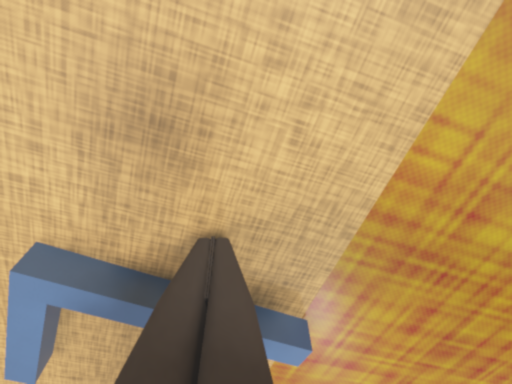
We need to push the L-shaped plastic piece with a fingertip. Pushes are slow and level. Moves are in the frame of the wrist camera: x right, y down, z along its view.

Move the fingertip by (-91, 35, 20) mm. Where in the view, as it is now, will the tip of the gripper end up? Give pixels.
(29, 313)

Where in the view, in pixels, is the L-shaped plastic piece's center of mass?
(126, 316)

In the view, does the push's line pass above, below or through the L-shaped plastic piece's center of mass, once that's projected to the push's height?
Above it

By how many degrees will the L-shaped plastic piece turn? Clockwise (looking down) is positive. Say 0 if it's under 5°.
-22

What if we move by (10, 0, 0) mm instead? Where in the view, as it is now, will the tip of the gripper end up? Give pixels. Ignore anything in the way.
(238, 247)

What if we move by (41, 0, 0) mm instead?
(315, 247)

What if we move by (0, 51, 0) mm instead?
(215, 373)
